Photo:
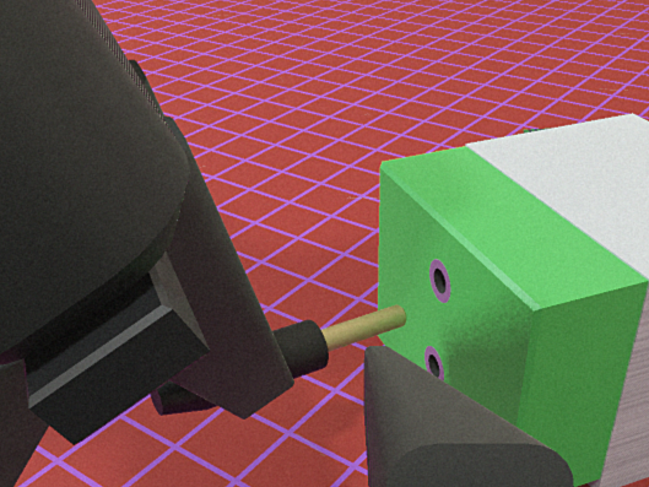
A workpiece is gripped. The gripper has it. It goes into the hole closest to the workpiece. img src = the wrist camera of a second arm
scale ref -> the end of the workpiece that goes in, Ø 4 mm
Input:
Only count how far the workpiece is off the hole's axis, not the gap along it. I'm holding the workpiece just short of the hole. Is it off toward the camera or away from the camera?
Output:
It's off away from the camera.
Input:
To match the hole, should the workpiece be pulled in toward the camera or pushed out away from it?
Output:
Pulled in
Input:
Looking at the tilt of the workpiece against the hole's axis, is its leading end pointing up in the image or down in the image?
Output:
up
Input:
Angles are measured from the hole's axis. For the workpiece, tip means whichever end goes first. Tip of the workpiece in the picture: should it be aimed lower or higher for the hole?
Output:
lower
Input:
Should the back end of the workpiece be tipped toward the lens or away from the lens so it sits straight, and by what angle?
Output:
Away from the lens, 10°
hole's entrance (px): (440, 281)
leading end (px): (402, 314)
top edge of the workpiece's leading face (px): (399, 307)
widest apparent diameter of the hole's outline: 26 px
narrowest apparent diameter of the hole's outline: 11 px
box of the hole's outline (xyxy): [433, 268, 446, 293]
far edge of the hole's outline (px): (434, 282)
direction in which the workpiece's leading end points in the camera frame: [0.85, -0.28, 0.45]
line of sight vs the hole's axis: 65°
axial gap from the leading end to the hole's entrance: 7 mm
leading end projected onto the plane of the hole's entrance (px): (437, 305)
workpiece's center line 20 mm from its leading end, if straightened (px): (295, 340)
